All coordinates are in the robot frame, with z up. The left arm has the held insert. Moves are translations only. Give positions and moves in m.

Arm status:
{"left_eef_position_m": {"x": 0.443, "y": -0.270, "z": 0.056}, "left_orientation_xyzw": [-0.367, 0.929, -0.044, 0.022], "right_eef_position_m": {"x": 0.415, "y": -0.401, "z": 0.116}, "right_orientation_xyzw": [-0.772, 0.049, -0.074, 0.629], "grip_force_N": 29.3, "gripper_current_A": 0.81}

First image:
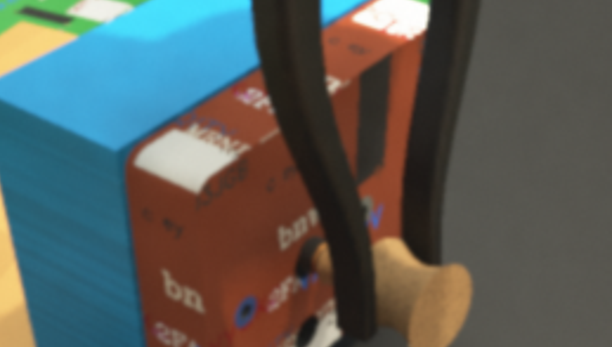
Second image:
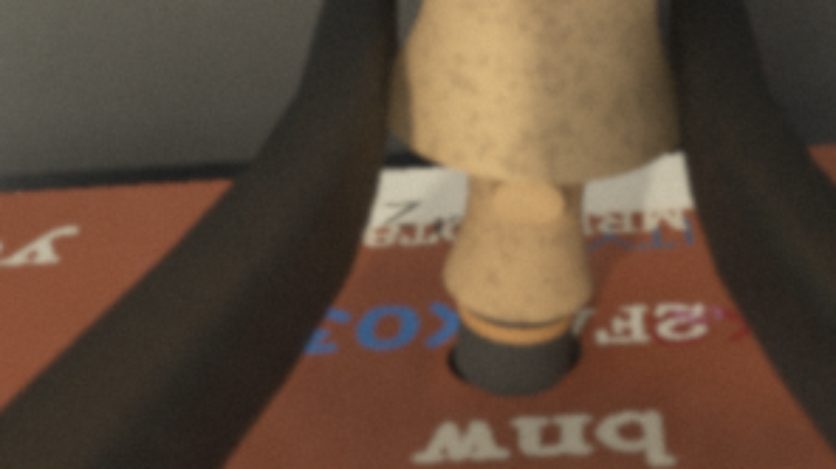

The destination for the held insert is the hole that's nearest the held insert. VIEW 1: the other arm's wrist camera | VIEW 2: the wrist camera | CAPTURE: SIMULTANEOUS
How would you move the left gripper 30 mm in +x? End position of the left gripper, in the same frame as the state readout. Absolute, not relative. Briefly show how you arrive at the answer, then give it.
Now at {"x": 0.443, "y": -0.270, "z": 0.056}
Move by {"x": 0.030, "y": 0.000, "z": 0.000}
x: 0.443 + 0.030 = 0.473
y: -0.270 + 0.000 = -0.270
z: 0.056 + 0.000 = 0.056
Final answer: {"x": 0.473, "y": -0.270, "z": 0.056}

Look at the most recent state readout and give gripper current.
0.81 A
